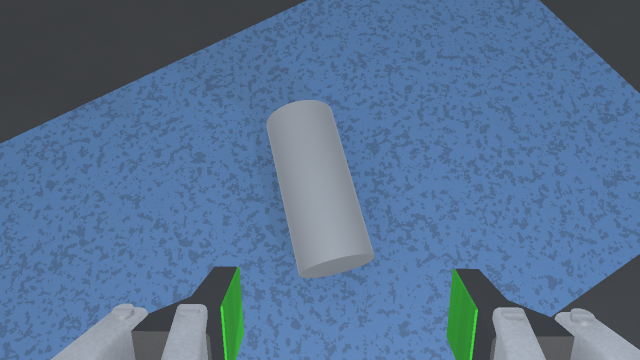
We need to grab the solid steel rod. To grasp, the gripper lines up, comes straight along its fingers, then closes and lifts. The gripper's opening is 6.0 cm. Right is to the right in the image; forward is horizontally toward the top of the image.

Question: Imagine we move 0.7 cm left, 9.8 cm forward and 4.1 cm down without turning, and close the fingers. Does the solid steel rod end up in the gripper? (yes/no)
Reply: no
